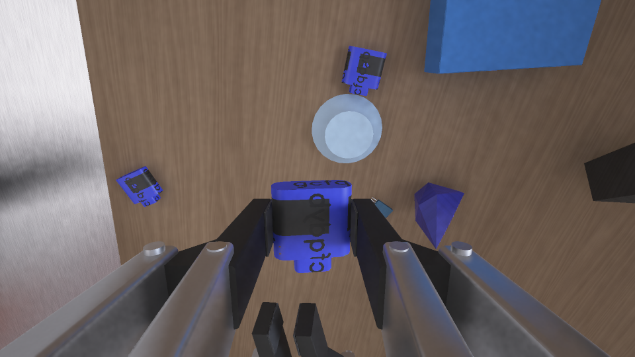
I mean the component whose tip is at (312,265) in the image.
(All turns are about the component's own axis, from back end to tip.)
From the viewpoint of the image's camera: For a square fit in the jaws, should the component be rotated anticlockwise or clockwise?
Clockwise

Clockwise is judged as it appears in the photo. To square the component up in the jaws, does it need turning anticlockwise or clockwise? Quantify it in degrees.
Clockwise, 8°

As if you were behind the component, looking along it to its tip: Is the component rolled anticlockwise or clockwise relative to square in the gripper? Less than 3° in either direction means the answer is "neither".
Anticlockwise
